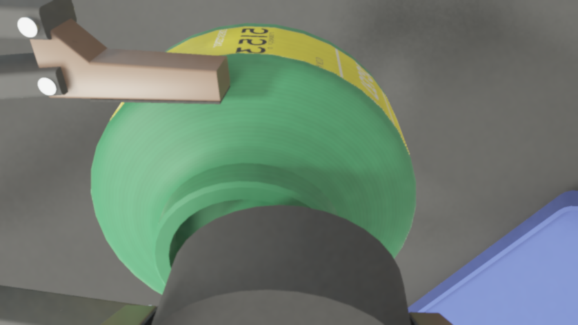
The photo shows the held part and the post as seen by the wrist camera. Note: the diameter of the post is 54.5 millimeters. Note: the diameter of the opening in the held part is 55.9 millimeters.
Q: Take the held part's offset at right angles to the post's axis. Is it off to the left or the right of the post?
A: right
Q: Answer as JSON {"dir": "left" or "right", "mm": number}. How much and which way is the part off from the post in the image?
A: {"dir": "right", "mm": 11}
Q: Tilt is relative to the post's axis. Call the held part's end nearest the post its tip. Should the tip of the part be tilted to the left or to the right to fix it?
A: The tip should be tilted to the left.
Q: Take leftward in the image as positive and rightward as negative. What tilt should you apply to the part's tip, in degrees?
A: 3°
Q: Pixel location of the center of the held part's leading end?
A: (285,295)
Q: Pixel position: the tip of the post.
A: (248,263)
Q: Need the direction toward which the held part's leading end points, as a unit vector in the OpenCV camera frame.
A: [0.06, -0.55, 0.83]
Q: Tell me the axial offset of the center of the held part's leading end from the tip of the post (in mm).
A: 12 mm
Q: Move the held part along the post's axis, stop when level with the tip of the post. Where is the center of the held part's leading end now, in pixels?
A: (286,262)
